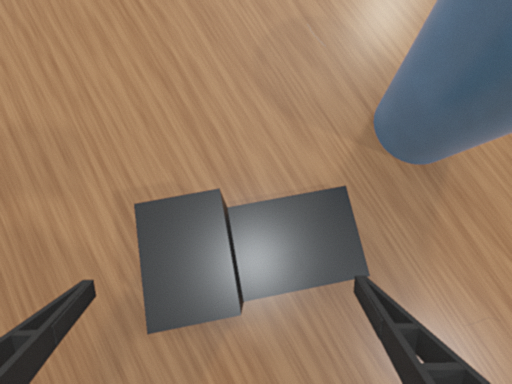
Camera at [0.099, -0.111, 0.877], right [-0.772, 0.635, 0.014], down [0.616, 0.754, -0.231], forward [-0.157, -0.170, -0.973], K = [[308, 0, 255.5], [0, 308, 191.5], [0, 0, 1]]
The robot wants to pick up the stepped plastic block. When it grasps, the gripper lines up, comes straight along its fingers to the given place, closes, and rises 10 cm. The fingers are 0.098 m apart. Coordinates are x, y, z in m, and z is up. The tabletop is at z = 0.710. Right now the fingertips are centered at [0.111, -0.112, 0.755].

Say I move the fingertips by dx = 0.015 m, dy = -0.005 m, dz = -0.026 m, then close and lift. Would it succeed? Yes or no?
Yes

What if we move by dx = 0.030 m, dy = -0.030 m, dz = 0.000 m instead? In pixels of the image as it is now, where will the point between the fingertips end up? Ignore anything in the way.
[115, 274]

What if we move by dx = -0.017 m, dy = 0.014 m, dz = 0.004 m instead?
[284, 285]

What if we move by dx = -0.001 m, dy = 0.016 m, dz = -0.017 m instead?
[254, 310]

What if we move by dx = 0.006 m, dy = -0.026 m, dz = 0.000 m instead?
[171, 241]

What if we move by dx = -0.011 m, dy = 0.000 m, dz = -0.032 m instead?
[247, 267]
